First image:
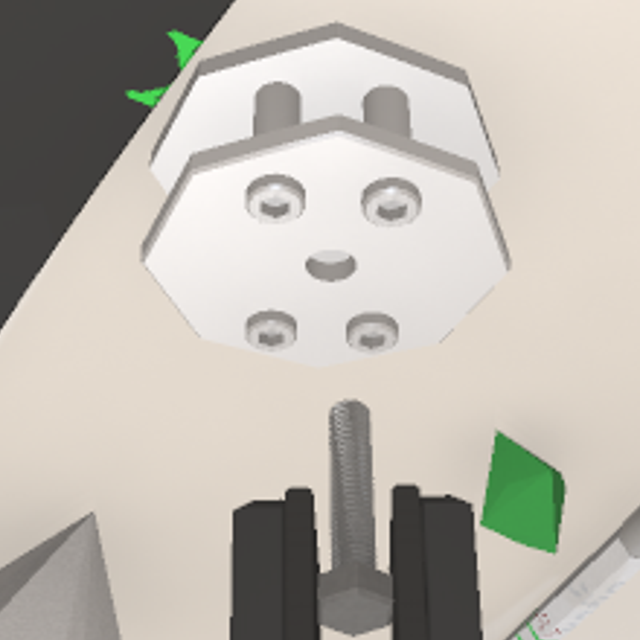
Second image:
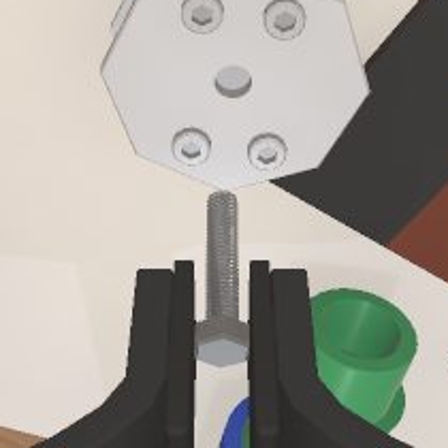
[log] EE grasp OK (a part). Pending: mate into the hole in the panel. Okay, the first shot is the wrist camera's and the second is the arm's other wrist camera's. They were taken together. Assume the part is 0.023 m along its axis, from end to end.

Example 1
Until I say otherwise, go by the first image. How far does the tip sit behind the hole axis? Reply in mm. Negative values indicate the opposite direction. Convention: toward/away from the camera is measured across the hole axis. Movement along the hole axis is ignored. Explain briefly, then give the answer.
The first image: tip at (349,412), hole at (331,265)
The second image: tip at (222,200), hole at (233,81)
Let g be the gap along the axis, d the offset away from the first image's camera, and s the offset to the right in the first image
s ≈ 1.5 mm
In the first image it looks 14.0 mm out along the axis: 0.77 g + 0.63 d = 14.0
In the second image it looks 15.2 mm out along the axis: 0.49 g - 0.87 d - 0.03 s = 15.2
Solving: g = 22.3 mm, d = -5.0 mm
Answer: -5.0
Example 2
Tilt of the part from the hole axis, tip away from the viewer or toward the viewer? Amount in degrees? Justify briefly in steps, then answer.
If it were straight, the part would be seen about 58° from end-on
It's seen about 46° from end-on
Its back end leans 58 - 46 = 12° toward the viewer, so its tip points away from the viewer
Answer: away, 12°
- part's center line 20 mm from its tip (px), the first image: (354,582)
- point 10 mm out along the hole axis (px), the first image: (332,339)
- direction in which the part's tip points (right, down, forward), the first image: [-0.03, -0.82, 0.57]
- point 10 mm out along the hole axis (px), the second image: (233,117)
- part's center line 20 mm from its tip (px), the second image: (222,328)
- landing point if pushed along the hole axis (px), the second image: (222,111)
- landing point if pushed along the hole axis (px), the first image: (345,235)
